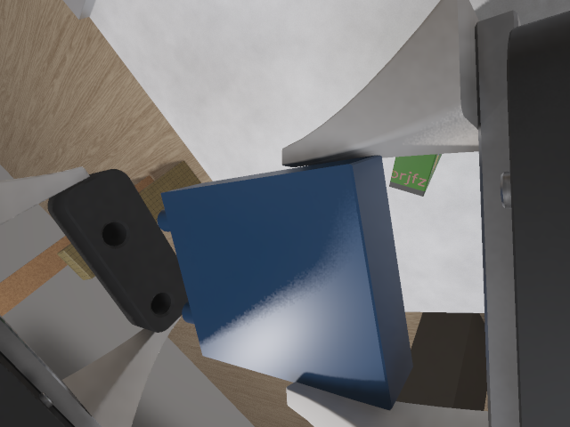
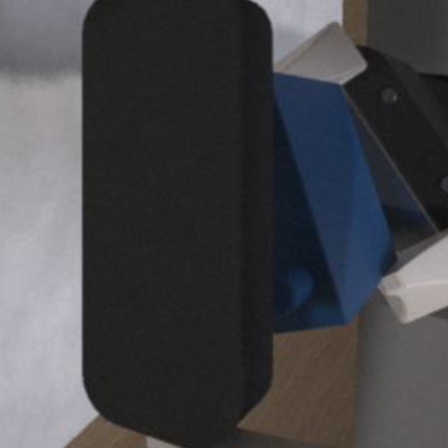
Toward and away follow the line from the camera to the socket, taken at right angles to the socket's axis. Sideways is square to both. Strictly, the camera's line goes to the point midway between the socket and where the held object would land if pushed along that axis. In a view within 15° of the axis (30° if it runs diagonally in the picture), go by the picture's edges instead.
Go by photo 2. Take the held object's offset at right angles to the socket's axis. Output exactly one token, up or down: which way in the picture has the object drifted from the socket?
up
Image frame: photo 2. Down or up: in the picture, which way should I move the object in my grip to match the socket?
down
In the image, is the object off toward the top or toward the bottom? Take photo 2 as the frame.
Top
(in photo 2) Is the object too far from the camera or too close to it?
Too far from the camera, by 3.6 mm.
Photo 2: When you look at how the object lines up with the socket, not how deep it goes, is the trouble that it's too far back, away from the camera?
Yes
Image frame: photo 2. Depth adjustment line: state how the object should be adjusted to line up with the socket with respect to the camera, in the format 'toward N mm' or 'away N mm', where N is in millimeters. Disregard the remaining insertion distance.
toward 3.6 mm
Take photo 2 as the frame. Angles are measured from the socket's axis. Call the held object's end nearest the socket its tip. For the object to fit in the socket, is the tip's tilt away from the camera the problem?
No
